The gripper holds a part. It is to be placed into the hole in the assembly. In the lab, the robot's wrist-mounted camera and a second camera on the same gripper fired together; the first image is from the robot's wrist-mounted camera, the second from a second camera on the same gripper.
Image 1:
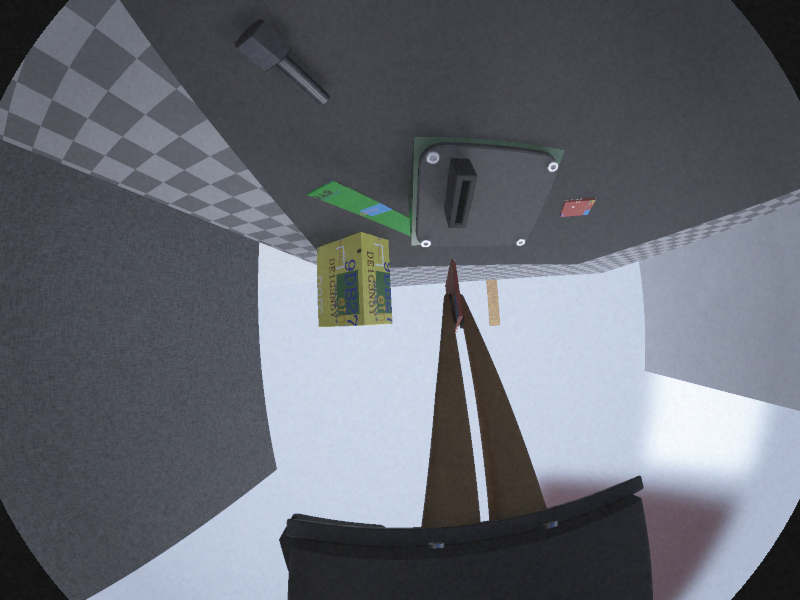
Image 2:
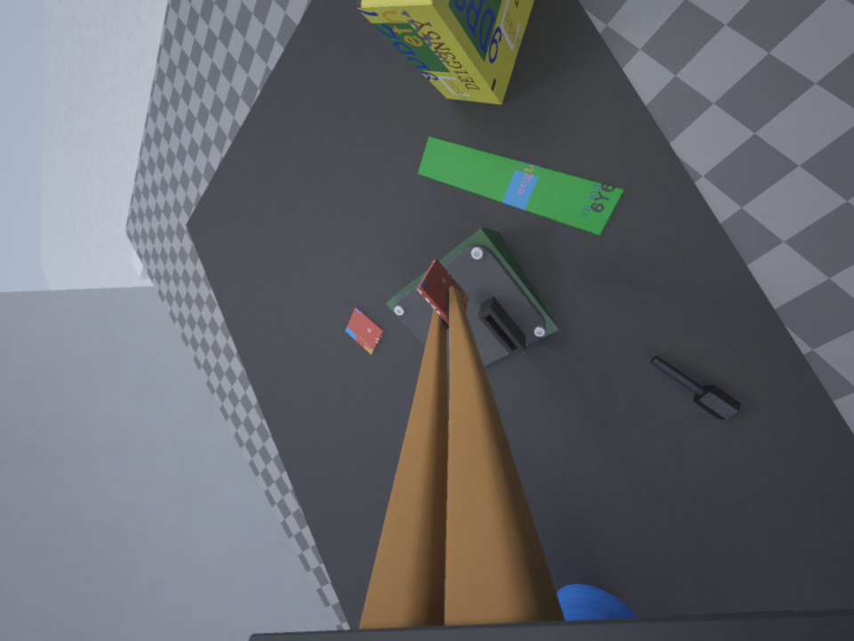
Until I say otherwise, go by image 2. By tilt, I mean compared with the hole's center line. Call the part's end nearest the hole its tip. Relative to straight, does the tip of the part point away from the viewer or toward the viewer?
away
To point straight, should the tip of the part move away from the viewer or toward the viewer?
toward
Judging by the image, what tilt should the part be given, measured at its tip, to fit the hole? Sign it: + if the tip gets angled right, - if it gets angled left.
2°
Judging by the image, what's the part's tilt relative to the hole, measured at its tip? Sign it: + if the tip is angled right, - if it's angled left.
-2°
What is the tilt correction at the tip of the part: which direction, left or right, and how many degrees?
Right, 2°
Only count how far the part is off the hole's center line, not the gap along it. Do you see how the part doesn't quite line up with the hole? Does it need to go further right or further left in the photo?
It needs to go further right.
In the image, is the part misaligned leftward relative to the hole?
Yes
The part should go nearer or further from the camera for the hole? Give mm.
Further, 27.9 mm.
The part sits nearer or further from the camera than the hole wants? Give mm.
Nearer, 27.9 mm.
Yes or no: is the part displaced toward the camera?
Yes
